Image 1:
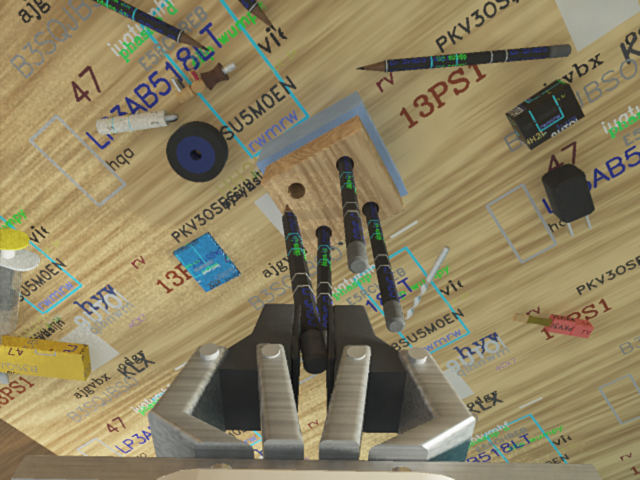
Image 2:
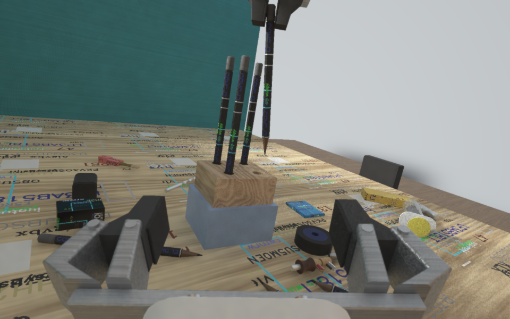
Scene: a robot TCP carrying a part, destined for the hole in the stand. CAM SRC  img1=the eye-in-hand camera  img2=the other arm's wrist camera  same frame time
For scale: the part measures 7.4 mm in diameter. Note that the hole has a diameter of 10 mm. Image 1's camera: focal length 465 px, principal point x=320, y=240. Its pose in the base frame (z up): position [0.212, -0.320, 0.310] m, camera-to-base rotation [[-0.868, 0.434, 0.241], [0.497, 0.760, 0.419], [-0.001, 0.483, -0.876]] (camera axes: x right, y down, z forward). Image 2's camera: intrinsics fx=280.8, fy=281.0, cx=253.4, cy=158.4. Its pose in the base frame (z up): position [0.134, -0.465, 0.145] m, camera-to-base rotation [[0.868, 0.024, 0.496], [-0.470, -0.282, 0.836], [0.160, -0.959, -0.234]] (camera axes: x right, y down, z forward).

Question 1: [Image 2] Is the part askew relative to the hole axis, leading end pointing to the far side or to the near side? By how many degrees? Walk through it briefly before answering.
If it were straight, the part would be seen about 78° from end-on
It's seen about 73° from end-on
Its back end leans 78 - 73 = 5° to the near side, so its leading end points to the far side
Final answer: 5 degrees to the far side

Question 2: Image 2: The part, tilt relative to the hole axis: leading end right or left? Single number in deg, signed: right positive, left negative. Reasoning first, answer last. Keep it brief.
Leading end at x=264, y=154
50 mm back along its center line: x=267, y=102
If it were straight, that would be at x=273, y=103
The difference has a component of 6.8 px left
At about 1.08 px/mm, that's 6.8 / 1.08 = 6.3 mm
Its back end leans asin(6.3 / 50) = 7° that way, so its leading end points right
Final answer: 7
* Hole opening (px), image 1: x=296, y=190
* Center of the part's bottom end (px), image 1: x=286, y=204
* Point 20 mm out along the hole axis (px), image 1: x=294, y=205
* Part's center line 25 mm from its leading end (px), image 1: x=290, y=222
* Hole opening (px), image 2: x=257, y=173
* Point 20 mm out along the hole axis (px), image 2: x=260, y=153
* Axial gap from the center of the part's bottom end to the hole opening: 19.4 mm
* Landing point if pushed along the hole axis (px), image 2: x=261, y=173
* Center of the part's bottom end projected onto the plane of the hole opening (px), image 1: x=289, y=190

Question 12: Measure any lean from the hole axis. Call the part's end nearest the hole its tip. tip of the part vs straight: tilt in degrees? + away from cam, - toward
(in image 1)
+6°

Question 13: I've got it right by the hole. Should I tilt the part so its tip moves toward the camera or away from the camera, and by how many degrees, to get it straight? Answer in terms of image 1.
Tip toward the camera, 6°
